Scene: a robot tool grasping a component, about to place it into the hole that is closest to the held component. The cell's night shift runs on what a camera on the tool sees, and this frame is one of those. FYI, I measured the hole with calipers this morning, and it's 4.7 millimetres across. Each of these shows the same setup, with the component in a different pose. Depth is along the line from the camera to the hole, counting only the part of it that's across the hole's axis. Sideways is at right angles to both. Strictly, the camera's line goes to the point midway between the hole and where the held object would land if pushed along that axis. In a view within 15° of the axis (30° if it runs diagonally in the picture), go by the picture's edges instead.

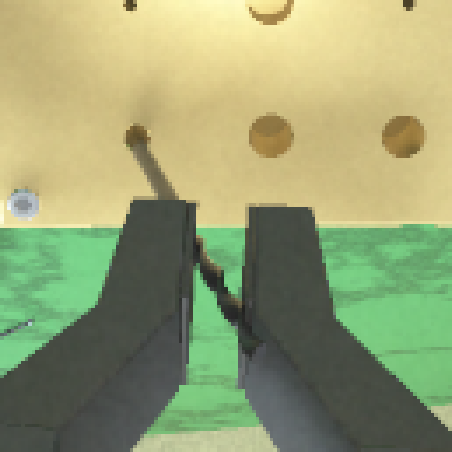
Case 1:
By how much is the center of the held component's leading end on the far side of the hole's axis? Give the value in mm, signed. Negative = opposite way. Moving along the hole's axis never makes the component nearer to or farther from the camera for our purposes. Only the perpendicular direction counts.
1.3
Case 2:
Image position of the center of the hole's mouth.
x=136, y=137
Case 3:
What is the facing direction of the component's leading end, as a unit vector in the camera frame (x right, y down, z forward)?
[-0.28, -0.52, 0.80]

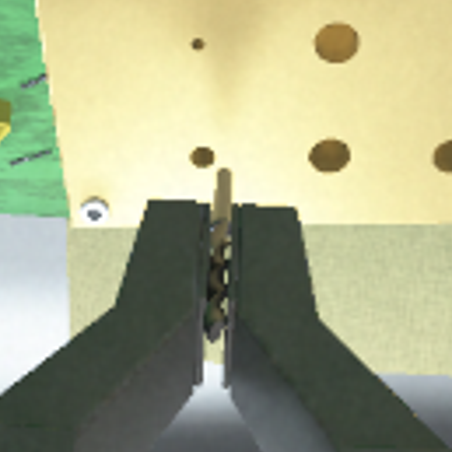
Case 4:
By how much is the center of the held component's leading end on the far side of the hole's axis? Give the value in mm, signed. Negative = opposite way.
-0.7
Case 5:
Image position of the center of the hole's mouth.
x=202, y=157
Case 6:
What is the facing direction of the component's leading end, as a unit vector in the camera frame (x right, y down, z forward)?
[0.06, -0.40, 0.91]

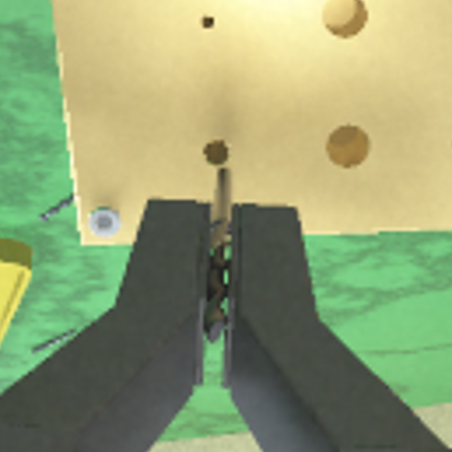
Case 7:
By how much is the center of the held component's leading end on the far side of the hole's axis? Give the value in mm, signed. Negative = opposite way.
3.7
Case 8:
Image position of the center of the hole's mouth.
x=216, y=152
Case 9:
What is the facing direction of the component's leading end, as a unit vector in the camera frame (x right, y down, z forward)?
[0.06, -0.40, 0.91]

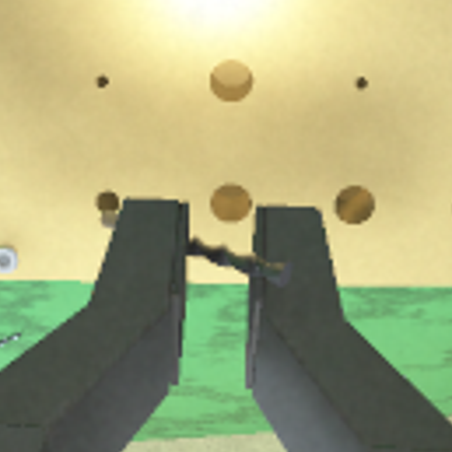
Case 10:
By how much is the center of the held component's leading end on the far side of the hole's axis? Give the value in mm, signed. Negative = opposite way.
-1.8
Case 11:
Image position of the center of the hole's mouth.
x=107, y=202
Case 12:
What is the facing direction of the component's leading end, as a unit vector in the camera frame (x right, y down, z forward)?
[-0.43, -0.15, 0.89]

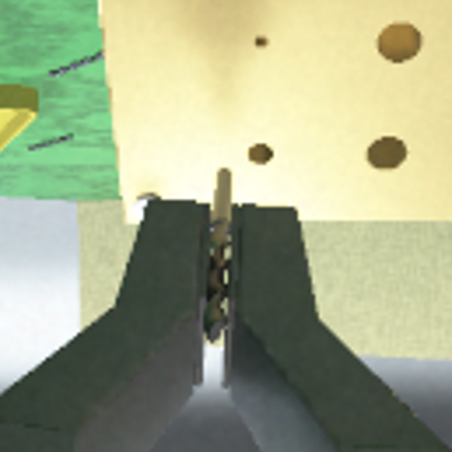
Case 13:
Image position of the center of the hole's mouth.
x=260, y=154
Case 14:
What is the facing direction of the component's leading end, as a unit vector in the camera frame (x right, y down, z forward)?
[0.06, -0.40, 0.91]

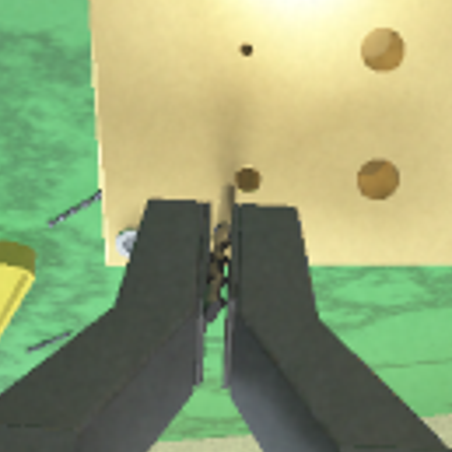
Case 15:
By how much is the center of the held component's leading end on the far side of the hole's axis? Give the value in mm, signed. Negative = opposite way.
2.3
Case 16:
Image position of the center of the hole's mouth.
x=247, y=180
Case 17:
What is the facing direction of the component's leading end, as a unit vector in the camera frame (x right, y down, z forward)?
[0.08, -0.31, 0.95]

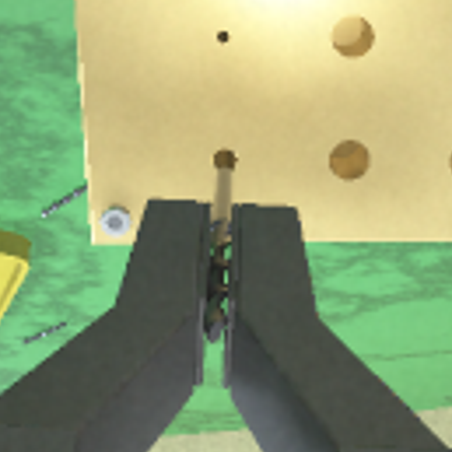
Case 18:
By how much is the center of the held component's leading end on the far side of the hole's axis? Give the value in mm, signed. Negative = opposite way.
0.0
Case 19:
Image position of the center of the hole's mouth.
x=225, y=160
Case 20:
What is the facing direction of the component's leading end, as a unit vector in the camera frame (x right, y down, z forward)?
[0.06, -0.40, 0.91]

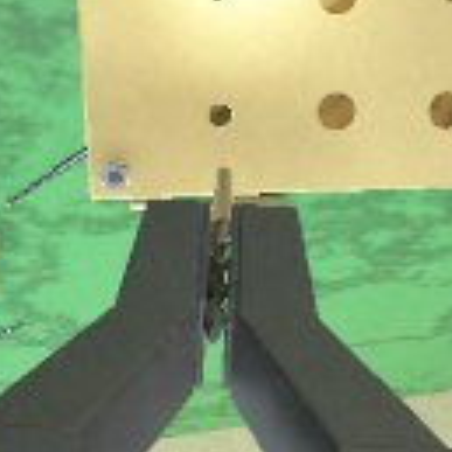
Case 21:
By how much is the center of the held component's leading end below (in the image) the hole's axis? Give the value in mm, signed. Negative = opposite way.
7.0
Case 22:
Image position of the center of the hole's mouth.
x=219, y=114
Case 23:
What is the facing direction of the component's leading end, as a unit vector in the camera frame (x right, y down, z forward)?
[0.06, -0.40, 0.91]
